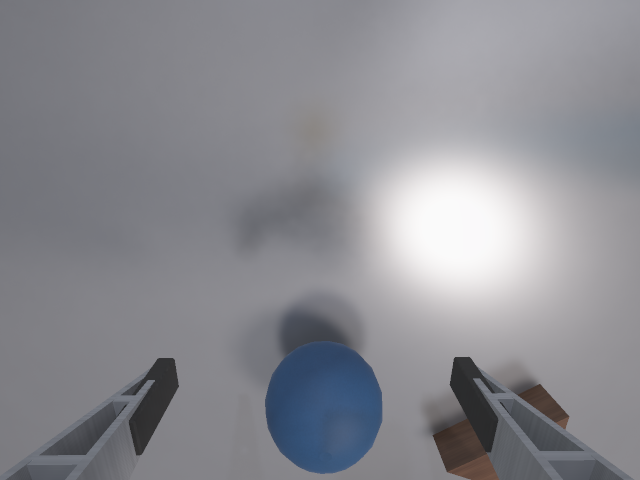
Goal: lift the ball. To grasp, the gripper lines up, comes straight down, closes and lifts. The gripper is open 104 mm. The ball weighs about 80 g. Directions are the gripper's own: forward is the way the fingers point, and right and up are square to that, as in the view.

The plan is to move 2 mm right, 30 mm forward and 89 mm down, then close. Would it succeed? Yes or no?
No

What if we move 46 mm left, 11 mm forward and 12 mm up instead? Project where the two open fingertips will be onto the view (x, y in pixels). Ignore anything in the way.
(67, 328) and (329, 328)

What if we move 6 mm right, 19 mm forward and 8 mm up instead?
(207, 326) and (449, 325)

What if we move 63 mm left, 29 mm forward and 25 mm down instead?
(77, 373) and (292, 372)

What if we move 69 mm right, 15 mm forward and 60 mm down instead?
(350, 451) and (564, 449)

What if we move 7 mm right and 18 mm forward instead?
(212, 343) and (451, 342)

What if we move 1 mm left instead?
(174, 372) and (448, 371)

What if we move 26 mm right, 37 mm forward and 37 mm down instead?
(264, 380) and (461, 379)
